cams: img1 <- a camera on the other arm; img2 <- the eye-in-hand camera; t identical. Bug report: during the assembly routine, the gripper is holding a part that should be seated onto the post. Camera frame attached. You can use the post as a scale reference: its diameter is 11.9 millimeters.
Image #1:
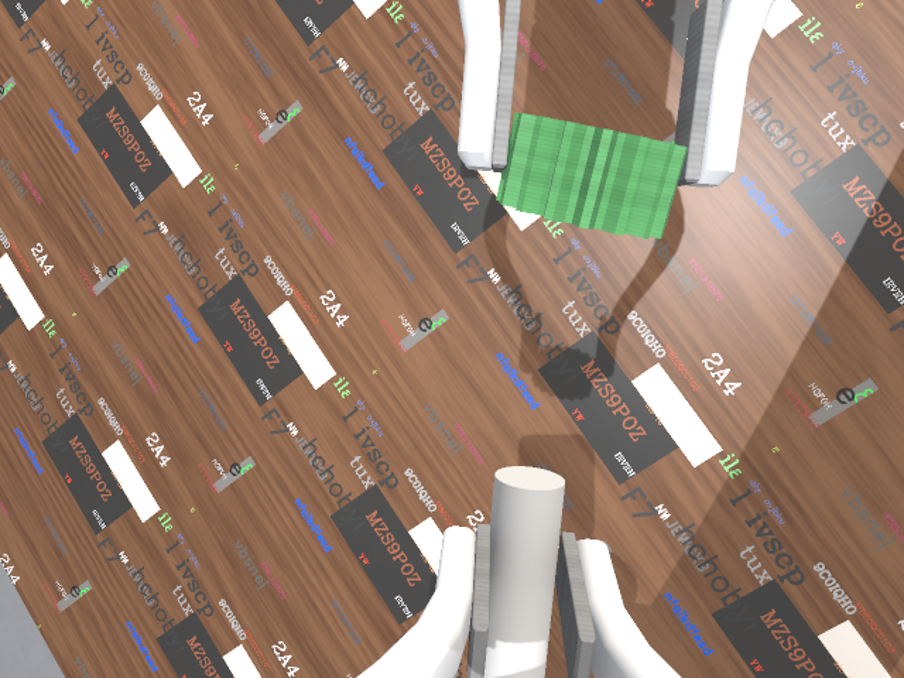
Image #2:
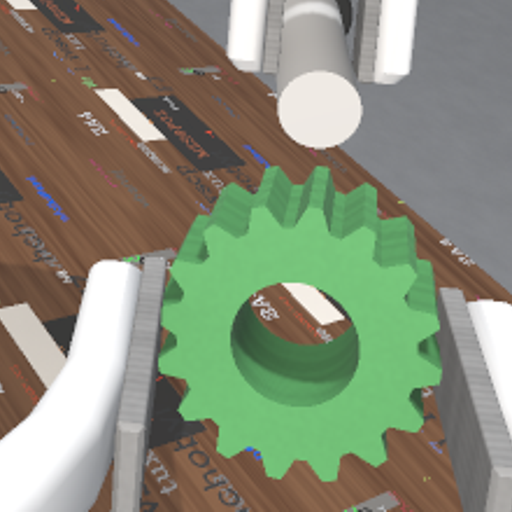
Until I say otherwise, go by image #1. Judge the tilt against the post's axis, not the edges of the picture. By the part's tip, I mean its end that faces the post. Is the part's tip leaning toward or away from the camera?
It's leaning away from the camera.
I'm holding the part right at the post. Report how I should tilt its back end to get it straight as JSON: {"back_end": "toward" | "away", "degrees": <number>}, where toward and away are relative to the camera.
{"back_end": "away", "degrees": 8.4}
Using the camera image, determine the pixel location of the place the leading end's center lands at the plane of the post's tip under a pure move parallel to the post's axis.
(551, 475)
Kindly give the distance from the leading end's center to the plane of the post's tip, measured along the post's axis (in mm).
44.0
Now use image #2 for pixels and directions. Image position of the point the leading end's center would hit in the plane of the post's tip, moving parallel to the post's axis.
(290, 123)
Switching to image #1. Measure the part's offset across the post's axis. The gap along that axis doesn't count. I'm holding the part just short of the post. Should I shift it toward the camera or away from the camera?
I should shift it toward the camera.
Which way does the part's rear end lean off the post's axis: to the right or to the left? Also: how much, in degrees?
8.1° right
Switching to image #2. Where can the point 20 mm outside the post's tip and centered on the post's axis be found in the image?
(328, 172)
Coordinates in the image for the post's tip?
(319, 110)
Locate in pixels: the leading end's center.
(303, 289)
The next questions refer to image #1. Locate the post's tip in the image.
(529, 477)
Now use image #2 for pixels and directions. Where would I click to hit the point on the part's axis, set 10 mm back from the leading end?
(297, 327)
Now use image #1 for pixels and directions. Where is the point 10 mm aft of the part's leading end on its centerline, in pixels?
(594, 155)
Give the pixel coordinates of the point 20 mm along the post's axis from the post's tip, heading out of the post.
(541, 361)
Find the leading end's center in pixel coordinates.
(578, 217)
